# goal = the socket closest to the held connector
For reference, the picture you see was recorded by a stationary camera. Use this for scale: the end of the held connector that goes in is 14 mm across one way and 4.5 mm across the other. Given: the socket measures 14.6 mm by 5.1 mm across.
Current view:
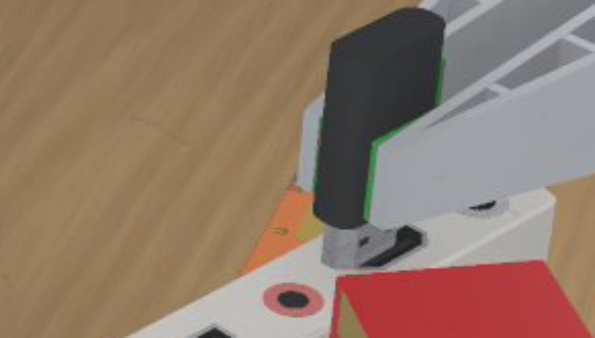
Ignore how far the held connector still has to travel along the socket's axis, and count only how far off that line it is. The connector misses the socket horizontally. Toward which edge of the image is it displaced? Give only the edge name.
left
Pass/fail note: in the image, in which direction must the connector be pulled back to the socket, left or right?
Right
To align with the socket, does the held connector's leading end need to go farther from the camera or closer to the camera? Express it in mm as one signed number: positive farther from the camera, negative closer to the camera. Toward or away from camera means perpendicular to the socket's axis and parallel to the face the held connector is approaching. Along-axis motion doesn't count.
4.1
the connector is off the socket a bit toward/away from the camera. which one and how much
toward, 4.1 mm
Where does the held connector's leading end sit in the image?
(362, 252)
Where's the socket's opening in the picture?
(387, 248)
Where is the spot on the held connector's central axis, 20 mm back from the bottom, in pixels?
(376, 136)
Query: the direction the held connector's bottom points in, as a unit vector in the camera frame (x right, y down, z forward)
[-0.03, 0.83, 0.55]
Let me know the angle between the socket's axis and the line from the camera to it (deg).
58
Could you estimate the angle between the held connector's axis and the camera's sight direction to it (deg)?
58
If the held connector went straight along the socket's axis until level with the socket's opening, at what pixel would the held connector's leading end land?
(361, 260)
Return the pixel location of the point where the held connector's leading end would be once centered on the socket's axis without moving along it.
(388, 240)
